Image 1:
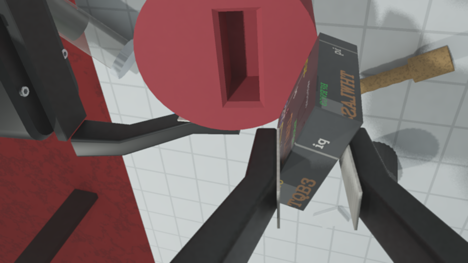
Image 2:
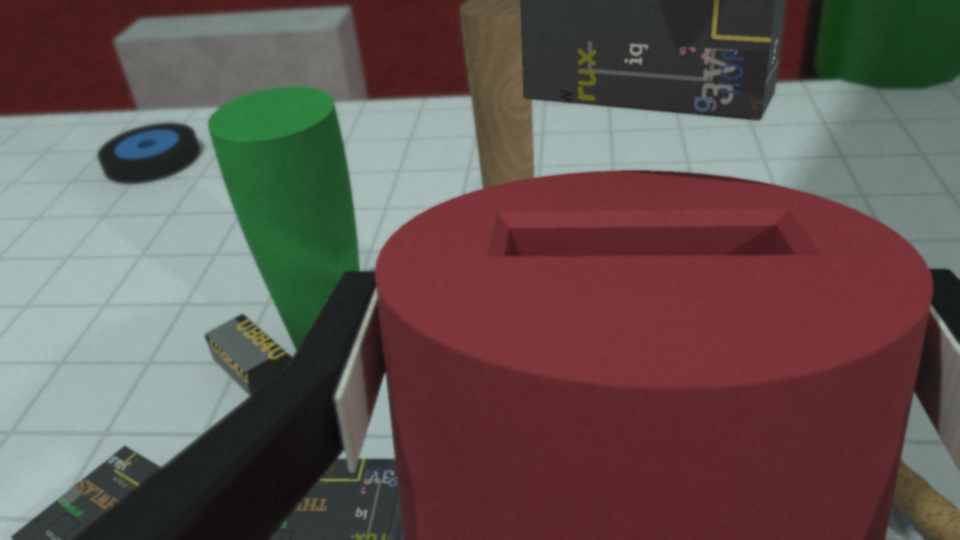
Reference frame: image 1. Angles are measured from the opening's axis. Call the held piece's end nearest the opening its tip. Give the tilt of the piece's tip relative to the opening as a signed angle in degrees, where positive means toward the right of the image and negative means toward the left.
+6°

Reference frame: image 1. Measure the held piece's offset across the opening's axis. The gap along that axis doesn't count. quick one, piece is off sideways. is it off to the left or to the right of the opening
to the right

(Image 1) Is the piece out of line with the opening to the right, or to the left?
right

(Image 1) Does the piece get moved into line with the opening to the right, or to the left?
left

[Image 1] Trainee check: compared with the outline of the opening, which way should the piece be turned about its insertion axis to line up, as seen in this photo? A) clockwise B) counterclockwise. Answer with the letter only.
B

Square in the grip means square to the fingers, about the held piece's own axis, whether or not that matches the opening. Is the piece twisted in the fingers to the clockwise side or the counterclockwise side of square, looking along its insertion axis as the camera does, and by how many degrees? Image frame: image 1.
the clockwise side, 20 degrees

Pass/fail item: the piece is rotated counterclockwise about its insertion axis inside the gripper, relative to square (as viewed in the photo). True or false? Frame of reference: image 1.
False

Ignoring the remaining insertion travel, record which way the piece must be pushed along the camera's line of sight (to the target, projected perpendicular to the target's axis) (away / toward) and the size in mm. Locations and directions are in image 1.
Toward, 1.7 mm
